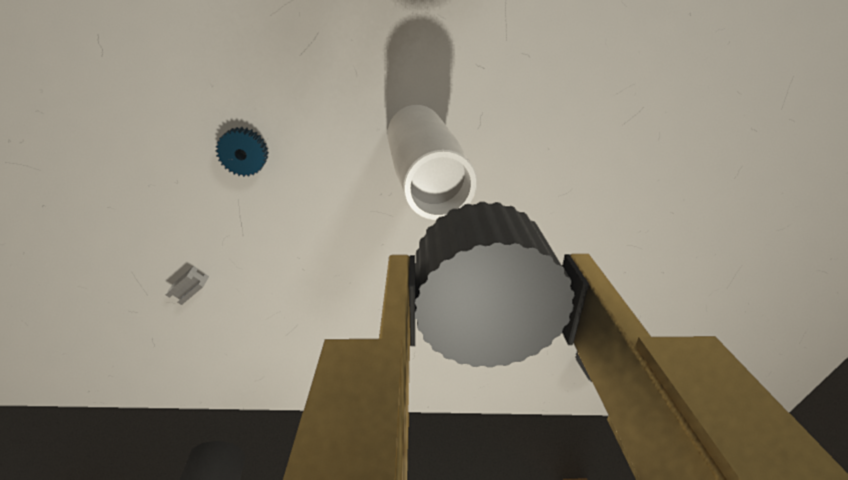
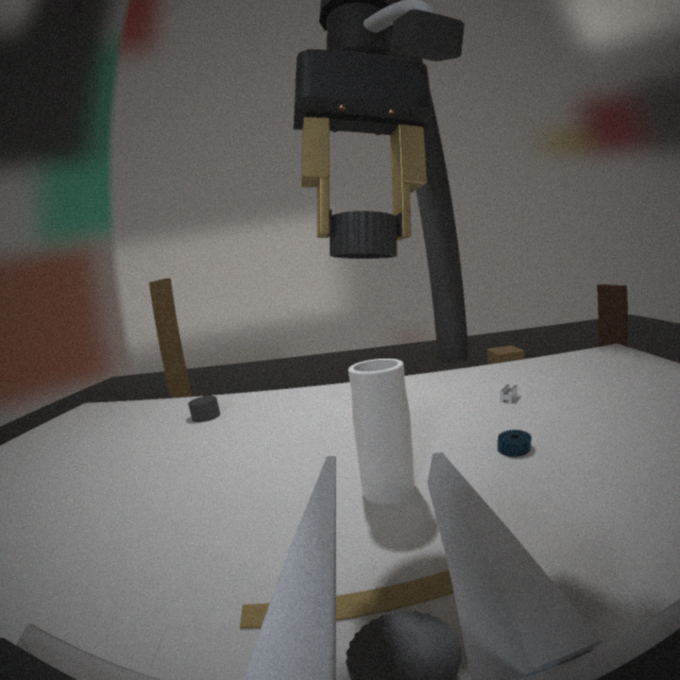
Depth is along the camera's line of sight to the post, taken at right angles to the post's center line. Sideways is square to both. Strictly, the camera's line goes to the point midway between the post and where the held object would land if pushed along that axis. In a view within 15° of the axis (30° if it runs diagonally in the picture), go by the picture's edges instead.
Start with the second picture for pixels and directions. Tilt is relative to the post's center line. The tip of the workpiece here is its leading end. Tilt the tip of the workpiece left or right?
Right

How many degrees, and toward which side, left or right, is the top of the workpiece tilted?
7 degrees, right

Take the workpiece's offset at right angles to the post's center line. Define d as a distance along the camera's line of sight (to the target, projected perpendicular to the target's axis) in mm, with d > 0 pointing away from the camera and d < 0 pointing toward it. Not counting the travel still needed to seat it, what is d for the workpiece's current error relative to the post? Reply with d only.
-3.4

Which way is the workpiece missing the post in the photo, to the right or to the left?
It's missing it to the right.

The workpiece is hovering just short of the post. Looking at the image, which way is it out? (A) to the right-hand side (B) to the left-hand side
A

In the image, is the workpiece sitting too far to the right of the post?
Yes
